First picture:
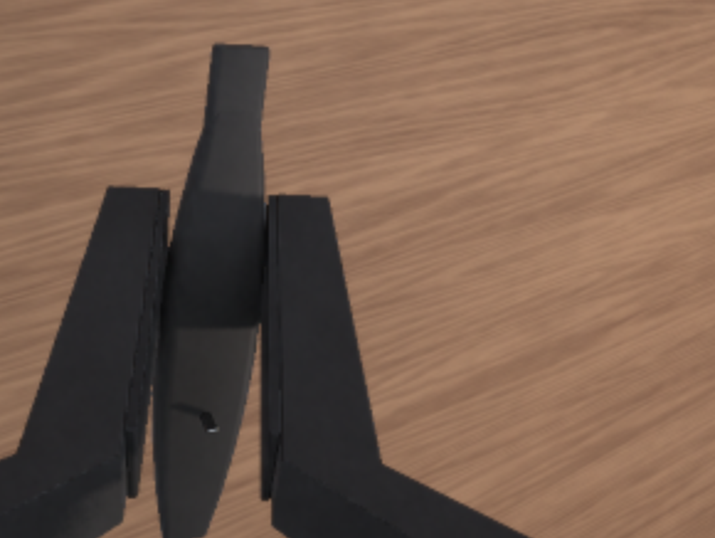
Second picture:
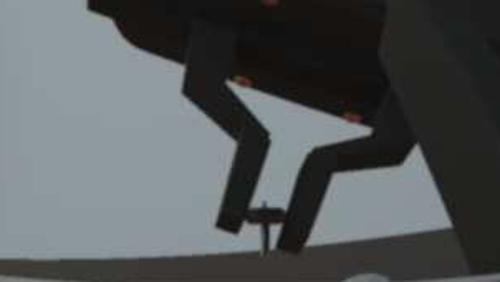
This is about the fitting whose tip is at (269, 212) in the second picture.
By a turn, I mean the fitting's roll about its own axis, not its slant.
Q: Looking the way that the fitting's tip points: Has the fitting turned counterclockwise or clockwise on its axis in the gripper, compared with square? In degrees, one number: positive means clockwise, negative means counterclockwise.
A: 19
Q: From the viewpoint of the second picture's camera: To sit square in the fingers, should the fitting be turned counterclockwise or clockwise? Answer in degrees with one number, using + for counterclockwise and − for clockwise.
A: -19
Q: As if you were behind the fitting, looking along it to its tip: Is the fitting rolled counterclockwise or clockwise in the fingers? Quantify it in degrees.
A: clockwise, 19°
